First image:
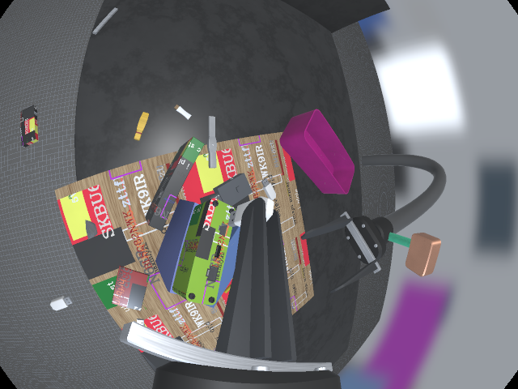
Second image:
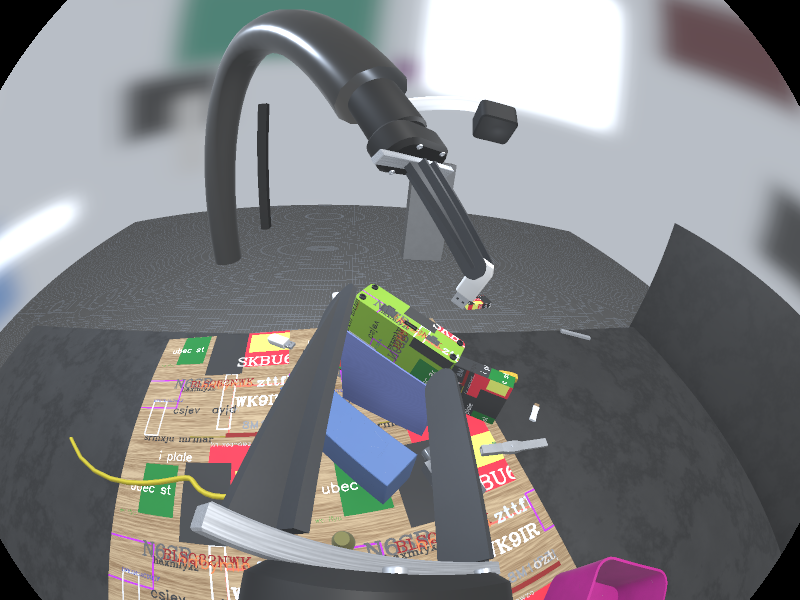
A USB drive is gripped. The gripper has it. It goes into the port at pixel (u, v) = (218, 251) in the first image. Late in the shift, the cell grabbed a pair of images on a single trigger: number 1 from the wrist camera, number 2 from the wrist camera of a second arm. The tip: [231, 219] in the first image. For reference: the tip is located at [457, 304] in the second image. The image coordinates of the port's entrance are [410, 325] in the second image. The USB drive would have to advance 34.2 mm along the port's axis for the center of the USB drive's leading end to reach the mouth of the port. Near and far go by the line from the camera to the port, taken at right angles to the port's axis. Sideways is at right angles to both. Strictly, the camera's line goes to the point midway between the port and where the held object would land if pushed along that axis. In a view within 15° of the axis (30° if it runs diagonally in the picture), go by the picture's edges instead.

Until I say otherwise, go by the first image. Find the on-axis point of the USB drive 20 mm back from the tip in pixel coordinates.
[246, 214]
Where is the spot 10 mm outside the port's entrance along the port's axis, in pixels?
[223, 251]
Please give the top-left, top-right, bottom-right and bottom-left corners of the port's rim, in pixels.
[217, 244], [221, 245], [218, 258], [214, 256]
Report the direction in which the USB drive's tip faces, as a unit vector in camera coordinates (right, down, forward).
[-0.69, 0.29, 0.66]
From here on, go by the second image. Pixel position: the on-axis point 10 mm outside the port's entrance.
[415, 317]
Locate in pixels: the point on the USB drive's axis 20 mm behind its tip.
[470, 286]
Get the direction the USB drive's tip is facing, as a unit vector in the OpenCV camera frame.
[-0.39, 0.65, 0.65]
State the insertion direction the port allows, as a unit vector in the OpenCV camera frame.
[-0.34, 0.69, 0.63]
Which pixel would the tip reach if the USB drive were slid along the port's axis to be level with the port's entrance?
[439, 331]
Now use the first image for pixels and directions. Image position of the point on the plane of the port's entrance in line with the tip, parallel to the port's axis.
[211, 224]
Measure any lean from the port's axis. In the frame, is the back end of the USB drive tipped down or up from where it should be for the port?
up
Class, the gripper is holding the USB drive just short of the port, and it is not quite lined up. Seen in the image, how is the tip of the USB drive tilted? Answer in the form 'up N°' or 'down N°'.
down 3.5°
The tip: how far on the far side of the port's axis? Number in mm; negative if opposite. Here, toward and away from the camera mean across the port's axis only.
-3.7
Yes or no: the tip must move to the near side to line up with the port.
No
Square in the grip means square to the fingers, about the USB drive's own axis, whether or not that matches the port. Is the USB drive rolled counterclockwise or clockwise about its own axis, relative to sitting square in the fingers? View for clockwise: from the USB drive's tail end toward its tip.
Counterclockwise
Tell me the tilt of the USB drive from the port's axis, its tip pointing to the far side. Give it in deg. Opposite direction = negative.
-1.7
